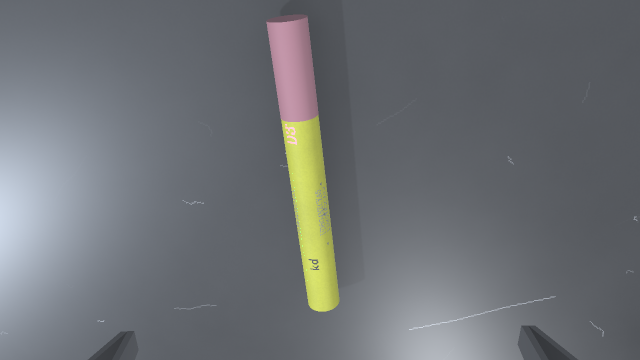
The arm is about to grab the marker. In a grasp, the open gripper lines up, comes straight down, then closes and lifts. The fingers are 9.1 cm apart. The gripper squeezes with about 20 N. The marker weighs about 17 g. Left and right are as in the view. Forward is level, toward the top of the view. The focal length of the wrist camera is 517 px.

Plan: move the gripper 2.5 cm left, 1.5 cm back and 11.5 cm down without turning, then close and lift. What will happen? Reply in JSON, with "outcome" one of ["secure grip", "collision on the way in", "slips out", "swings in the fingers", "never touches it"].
{"outcome": "secure grip"}
